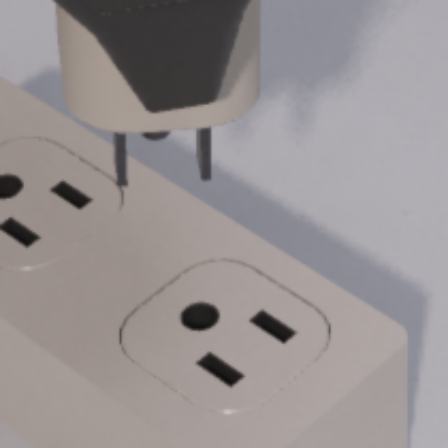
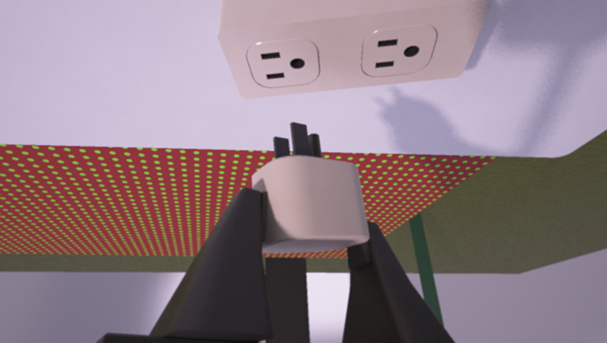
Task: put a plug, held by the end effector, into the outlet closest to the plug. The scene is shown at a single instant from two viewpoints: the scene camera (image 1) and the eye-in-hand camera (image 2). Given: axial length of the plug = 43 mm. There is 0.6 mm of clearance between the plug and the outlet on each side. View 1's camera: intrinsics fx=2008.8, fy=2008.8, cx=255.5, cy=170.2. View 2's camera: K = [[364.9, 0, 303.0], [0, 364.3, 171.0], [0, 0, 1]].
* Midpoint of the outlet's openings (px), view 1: (224,333)
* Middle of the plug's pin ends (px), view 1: (159,154)
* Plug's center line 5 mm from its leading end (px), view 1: (158,127)
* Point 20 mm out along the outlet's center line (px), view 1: (216,248)
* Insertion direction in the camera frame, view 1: [0.05, 0.74, 0.67]
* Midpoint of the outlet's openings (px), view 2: (284,65)
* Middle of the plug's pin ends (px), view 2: (300,132)
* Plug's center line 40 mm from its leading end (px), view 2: (312,236)
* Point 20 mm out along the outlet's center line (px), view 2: (285,100)
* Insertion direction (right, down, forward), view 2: [-0.05, -0.89, 0.46]
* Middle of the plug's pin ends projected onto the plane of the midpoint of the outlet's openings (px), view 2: (296,56)
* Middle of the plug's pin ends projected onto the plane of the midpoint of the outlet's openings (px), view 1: (179,331)

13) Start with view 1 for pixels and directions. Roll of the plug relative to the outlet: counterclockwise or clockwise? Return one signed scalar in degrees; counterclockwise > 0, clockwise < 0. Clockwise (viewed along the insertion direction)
-38

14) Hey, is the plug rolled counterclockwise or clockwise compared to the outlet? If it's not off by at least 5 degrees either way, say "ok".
Clockwise

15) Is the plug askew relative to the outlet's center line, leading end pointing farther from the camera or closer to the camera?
Closer

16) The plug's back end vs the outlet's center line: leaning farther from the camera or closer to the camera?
Farther

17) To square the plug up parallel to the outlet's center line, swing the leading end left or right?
Right

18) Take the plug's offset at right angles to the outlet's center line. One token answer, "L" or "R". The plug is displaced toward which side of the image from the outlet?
L

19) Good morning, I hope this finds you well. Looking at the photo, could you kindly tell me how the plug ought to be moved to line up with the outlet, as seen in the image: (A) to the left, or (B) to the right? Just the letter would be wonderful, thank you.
B

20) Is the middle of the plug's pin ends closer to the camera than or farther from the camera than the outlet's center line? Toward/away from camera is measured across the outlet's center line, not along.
Farther

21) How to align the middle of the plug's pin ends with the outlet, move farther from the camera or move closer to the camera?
Closer
